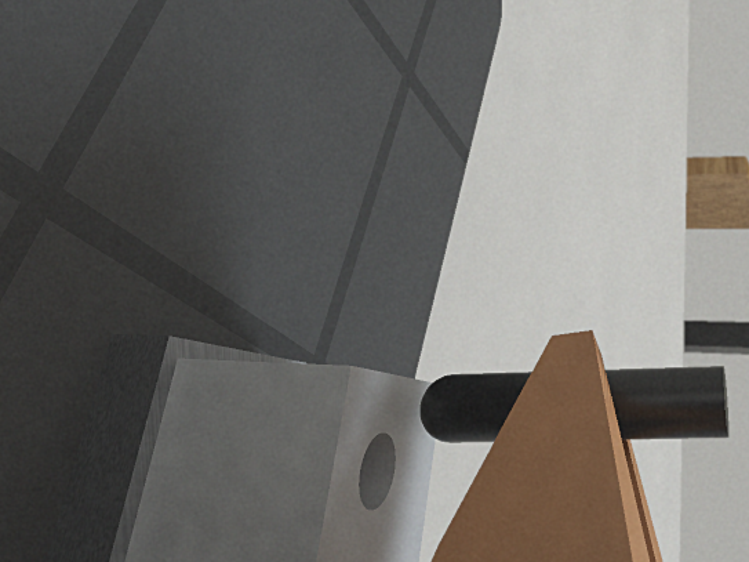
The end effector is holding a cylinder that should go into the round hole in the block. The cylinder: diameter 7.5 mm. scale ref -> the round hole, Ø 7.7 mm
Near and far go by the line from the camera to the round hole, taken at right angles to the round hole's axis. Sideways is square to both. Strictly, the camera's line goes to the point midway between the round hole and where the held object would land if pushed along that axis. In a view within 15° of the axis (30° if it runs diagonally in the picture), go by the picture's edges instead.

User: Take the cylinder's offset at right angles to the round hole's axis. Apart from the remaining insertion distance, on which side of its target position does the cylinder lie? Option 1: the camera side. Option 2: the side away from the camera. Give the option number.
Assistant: 2

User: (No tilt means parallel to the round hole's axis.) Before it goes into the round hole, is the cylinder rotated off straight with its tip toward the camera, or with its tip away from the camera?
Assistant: It's rotated with its tip toward the camera.

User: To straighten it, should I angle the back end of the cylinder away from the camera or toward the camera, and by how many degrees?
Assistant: Toward the camera, 5 degrees

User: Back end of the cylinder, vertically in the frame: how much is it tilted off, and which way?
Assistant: 4°, up

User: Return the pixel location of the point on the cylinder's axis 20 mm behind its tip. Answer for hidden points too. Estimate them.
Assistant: (590, 404)

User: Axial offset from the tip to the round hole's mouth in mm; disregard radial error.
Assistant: 1.7 mm

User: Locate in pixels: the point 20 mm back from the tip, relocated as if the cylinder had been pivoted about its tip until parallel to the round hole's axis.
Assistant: (586, 417)

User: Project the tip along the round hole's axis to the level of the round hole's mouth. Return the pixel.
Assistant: (409, 408)
